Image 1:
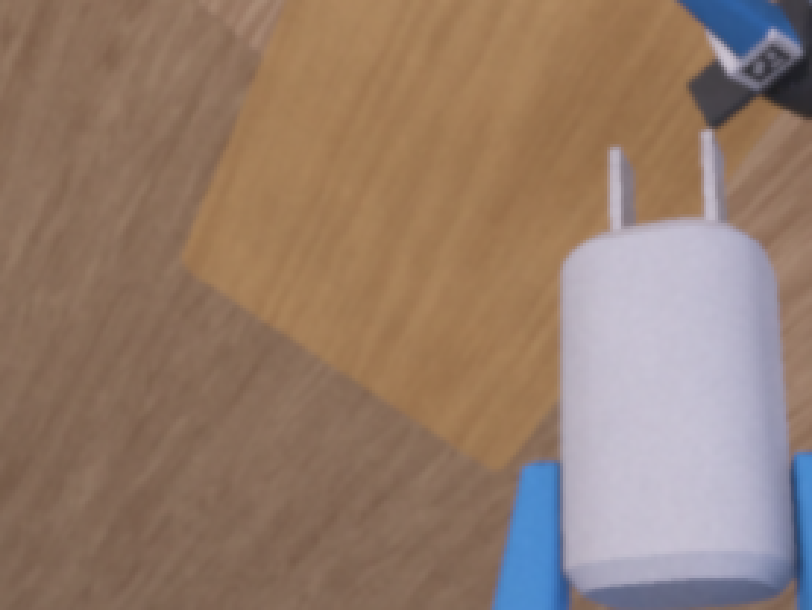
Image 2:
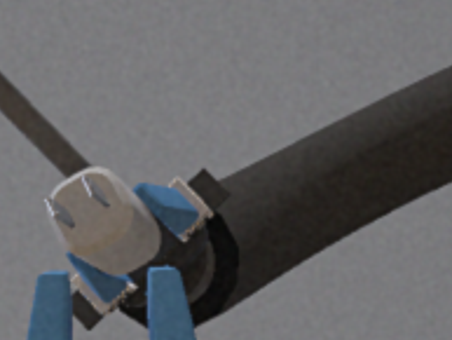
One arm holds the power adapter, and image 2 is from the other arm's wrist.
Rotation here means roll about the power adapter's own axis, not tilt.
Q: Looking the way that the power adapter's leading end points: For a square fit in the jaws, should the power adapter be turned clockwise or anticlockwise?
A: Clockwise

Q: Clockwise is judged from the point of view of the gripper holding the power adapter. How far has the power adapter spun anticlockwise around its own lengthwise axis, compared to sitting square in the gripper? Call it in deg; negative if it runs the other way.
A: 14.9

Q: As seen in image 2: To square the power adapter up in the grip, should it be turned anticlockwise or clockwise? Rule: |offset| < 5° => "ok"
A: Anticlockwise

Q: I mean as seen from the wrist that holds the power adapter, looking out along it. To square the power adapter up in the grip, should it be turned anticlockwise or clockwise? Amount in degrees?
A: Clockwise, 14.9°
